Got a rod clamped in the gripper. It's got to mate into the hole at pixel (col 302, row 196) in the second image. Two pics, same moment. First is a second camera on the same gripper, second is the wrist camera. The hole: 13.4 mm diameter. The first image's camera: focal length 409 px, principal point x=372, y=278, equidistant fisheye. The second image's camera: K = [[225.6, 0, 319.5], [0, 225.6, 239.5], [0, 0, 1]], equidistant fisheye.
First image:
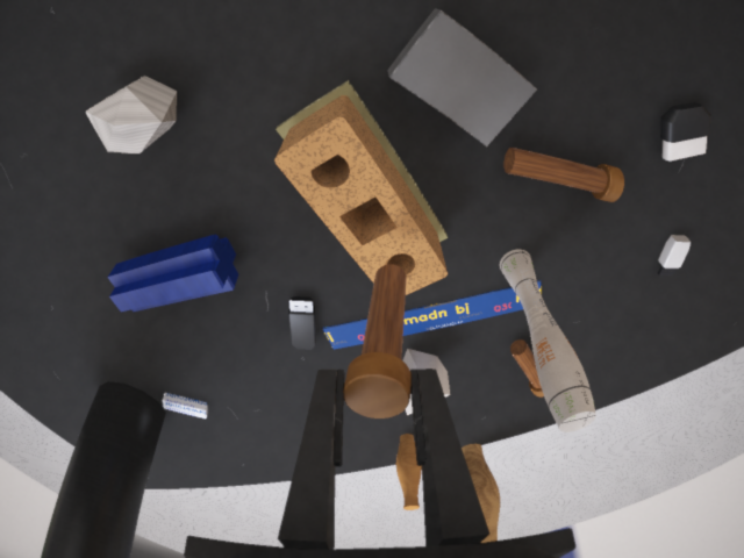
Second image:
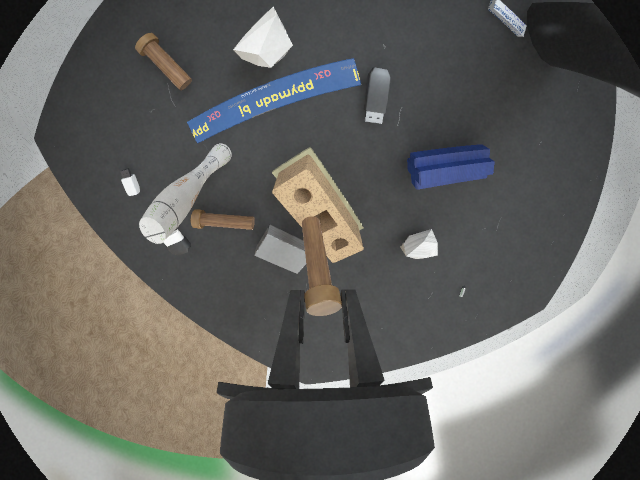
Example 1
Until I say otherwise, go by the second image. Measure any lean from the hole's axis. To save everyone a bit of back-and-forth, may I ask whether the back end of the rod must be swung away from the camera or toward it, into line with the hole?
Toward
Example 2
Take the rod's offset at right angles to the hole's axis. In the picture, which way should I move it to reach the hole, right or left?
left
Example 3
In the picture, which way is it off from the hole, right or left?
right
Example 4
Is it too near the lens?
No
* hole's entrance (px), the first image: x=401, y=266
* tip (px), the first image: x=390, y=277
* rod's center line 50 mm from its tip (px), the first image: x=380, y=361
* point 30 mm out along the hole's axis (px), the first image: x=406, y=311
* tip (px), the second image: x=310, y=223
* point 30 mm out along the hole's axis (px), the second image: x=300, y=219
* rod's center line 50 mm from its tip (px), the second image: x=320, y=284
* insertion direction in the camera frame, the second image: [-0.02, -0.65, 0.76]
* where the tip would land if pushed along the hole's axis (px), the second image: x=311, y=207
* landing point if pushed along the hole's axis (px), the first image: x=388, y=249
